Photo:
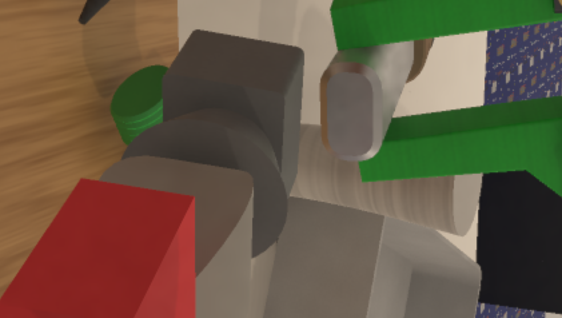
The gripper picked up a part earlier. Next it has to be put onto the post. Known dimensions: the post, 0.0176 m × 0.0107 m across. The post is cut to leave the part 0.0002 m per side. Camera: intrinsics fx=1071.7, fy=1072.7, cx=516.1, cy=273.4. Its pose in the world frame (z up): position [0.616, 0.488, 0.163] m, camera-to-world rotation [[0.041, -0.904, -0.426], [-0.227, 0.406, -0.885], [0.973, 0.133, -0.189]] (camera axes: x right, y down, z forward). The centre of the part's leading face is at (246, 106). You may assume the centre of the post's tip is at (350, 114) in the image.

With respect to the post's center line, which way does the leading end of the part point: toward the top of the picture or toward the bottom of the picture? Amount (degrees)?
11.9° up
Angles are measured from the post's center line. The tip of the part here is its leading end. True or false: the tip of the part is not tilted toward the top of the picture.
False
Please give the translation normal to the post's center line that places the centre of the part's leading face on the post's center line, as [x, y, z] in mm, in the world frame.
[-3.2, -3.4, 15.2]
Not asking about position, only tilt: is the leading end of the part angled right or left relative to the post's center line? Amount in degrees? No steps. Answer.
1.3° right
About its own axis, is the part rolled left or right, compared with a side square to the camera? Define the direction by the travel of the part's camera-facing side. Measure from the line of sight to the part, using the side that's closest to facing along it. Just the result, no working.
Left
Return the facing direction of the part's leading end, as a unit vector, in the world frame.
[0.21, -0.96, -0.20]
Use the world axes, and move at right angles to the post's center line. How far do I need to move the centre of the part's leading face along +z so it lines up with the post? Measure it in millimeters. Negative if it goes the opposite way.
15.2
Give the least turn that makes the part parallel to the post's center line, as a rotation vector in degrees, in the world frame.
[1, 3, -12]
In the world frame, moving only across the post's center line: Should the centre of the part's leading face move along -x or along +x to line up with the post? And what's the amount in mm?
3.2 mm -x
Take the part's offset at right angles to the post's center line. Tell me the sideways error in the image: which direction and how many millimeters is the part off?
Left, 15.4 mm
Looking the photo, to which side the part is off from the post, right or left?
Left
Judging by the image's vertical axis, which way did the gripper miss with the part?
Up
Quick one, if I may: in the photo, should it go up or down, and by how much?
Down, 3.8 mm
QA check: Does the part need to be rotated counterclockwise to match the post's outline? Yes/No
Yes
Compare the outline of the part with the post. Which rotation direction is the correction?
Counterclockwise
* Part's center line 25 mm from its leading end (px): (206, 189)
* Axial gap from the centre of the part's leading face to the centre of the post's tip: 8.1 mm
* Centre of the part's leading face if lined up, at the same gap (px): (342, 129)
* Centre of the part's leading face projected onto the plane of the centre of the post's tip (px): (258, 92)
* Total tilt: 12.0°
